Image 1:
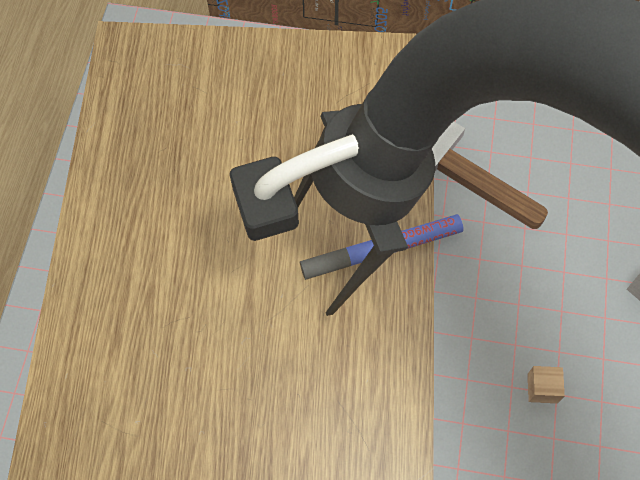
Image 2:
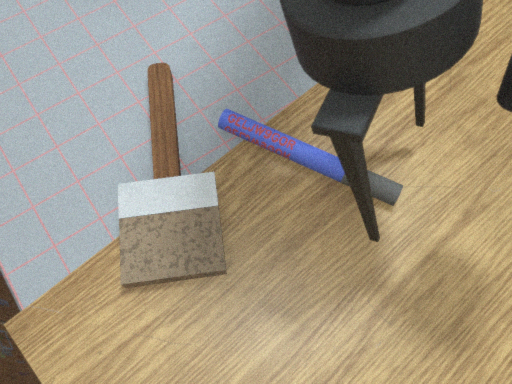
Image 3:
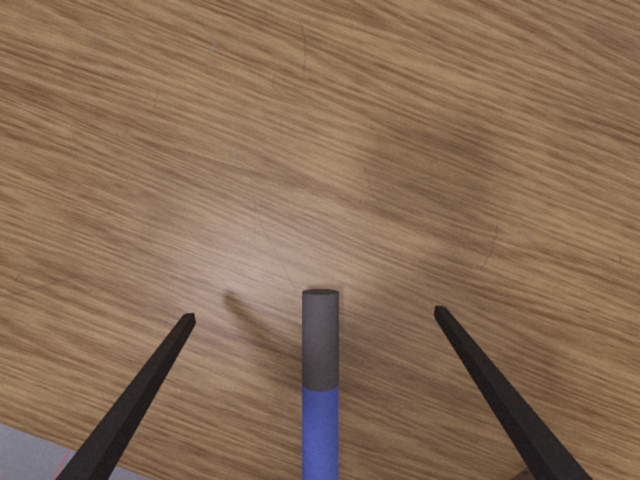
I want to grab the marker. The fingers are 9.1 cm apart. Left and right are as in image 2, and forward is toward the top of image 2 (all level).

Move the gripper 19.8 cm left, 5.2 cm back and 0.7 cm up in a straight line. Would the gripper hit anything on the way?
No.
